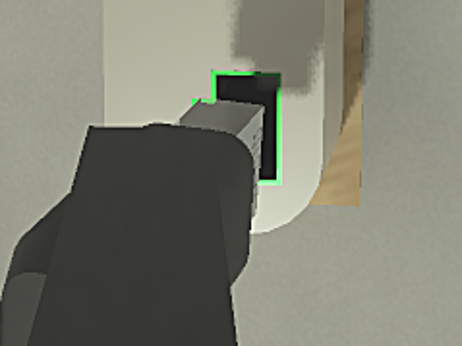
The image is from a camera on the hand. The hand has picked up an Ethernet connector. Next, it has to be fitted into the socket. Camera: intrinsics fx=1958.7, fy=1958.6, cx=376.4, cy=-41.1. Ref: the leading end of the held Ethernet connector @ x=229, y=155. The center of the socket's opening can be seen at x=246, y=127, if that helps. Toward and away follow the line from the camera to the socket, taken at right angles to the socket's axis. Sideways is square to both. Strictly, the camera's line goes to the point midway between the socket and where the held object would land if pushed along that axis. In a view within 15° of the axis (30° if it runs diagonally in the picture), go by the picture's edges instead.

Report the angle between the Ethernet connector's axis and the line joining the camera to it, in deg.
23

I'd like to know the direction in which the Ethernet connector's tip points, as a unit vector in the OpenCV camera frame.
[0.18, -0.20, 0.96]

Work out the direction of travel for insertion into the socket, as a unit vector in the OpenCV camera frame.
[0.10, -0.18, 0.98]

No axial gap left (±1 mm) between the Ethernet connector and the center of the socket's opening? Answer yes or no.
No

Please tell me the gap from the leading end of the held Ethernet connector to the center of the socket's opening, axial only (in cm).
1.7

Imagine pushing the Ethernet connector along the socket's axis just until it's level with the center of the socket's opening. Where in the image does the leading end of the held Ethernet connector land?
x=256, y=111

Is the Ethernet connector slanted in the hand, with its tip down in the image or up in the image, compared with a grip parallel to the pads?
Down

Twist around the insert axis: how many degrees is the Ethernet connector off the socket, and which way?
4°, clockwise

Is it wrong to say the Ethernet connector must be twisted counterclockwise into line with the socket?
No

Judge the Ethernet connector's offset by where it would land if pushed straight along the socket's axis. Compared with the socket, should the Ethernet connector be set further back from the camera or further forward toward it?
Further back

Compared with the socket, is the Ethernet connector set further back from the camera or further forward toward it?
Further forward

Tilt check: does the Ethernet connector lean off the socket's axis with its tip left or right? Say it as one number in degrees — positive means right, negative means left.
4

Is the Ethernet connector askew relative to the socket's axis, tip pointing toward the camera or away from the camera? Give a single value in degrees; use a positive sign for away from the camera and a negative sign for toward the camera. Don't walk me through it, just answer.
-3
